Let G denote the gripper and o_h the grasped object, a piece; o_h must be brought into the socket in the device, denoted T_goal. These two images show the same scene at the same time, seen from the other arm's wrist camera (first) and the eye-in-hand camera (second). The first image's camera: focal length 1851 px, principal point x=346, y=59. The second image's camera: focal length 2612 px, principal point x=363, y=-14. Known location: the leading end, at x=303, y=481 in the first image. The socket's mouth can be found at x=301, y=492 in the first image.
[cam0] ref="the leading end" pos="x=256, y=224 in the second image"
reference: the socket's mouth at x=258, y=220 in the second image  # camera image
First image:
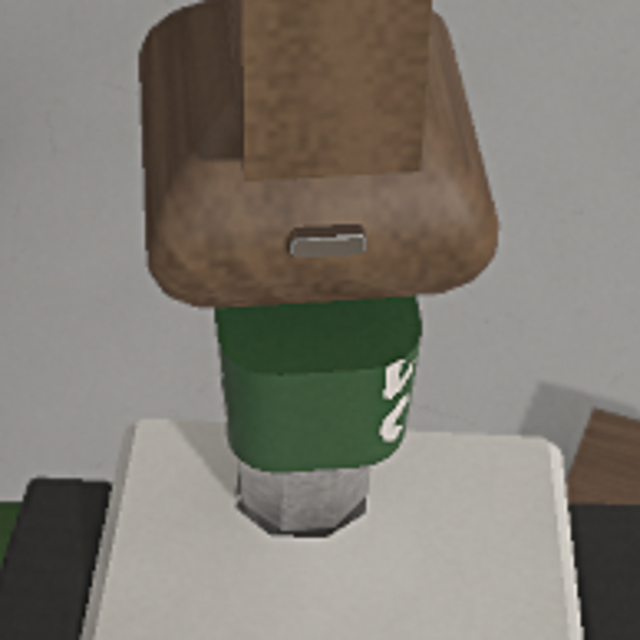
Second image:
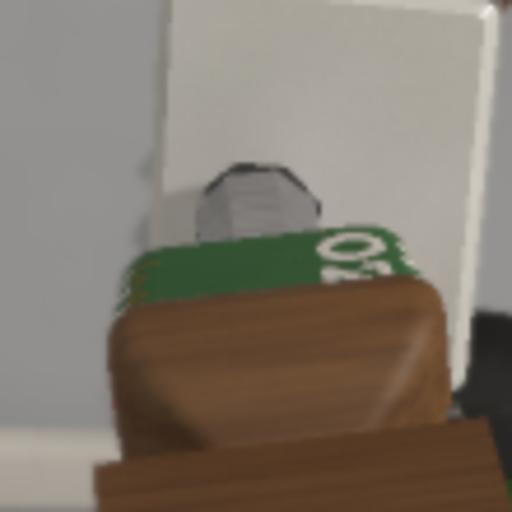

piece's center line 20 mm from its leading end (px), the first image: x=306, y=295
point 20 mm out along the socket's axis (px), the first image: x=308, y=275
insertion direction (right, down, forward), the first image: [-0.04, 0.88, 0.47]
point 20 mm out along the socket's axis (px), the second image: x=229, y=334
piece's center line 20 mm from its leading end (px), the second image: x=273, y=343
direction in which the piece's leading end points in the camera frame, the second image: [-0.10, -0.35, 0.93]
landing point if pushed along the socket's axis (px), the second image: x=257, y=219
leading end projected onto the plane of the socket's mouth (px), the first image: x=302, y=491
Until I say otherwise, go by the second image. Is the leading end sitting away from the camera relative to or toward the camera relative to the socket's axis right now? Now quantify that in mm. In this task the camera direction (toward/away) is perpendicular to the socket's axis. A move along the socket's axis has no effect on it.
0.1 mm toward
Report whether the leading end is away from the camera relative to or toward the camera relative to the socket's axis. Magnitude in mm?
0.1 mm toward
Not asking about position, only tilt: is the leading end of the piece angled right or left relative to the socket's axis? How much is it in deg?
10° left
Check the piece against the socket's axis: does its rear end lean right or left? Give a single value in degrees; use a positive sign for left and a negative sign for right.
-10
